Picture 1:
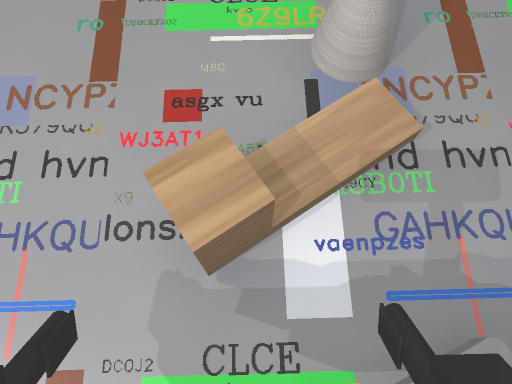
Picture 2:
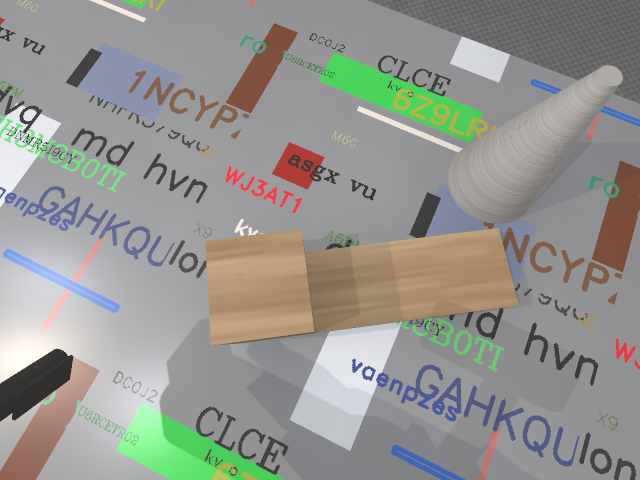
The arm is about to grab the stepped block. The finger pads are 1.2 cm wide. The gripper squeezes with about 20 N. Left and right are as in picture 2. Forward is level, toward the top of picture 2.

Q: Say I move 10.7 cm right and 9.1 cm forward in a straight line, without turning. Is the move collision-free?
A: Yes.
